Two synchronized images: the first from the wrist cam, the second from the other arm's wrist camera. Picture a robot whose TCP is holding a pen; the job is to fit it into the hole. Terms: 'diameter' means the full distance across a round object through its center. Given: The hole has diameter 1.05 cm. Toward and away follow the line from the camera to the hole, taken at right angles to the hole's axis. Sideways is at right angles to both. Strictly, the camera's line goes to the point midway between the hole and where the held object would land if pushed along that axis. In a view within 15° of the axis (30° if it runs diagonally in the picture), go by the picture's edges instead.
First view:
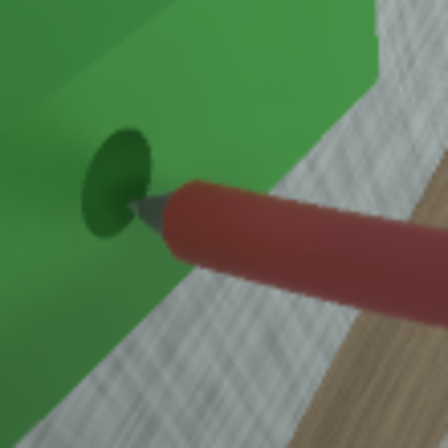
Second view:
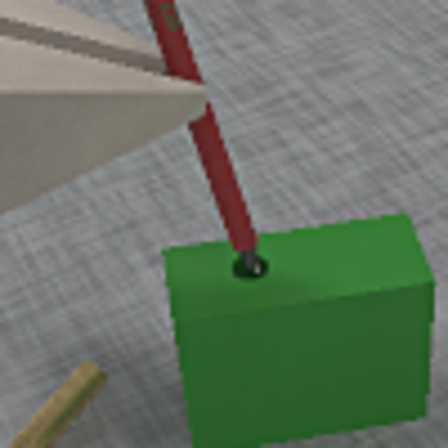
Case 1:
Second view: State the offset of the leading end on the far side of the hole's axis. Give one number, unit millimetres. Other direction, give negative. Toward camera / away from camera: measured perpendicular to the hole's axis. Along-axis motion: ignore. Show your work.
The second view: leading end at (255, 273), hole at (250, 267)
The first view: leading end at (131, 205), hole at (117, 183)
Let g be the gap along the axis, d the offset away from the second view's camera, and s the offset to the right in the second view
s ≈ 1.4 mm
In the second view it looks -1.8 mm out along the axis: 0.73 g + 0.68 d = -1.8
In the first view it looks 1.8 mm out along the axis: 0.85 g - 0.34 d + 0.4 s = 1.8
Solving: g = 0.3 mm, d = -2.9 mm
So: -2.9
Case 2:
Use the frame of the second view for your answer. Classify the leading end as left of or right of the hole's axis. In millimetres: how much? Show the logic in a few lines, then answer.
Leading end at (255, 273), hole at (250, 267)
Gap along the axis ≈ 0.3 mm
Pushed straight in, it lands at (255, 274)
Its miss has a component of 5.1 px right
Scale that way ≈ 3.62 px/mm
Offset = 5.1 / 3.62 = 1.4 mm
So: Right, 1.4 mm
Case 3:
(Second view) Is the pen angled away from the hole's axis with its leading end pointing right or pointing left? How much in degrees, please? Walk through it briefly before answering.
Leading end at (255, 273)
50 mm back along its center line: (196, 106)
If it were straight, that would be at (242, 125)
The difference has a component of 45.5 px left
At about 4.0 px/mm, that's 45.5 / 4.0 = 11.4 mm
Its tail end leans asin(11.4 / 50) = 13° that way, so its leading end points right
So: Right, 13°
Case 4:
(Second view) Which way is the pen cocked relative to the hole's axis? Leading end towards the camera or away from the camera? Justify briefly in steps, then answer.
If it were straight, the pen would be seen about 47° from end-on
It's seen about 65° from end-on
Its tail end leans 65 - 47 = 18° away from the camera, so its leading end points towards the camera
So: Towards
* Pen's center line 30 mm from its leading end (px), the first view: (374, 264)
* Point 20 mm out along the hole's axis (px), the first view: (316, 257)
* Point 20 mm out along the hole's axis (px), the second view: (245, 212)
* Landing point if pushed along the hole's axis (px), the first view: (129, 204)
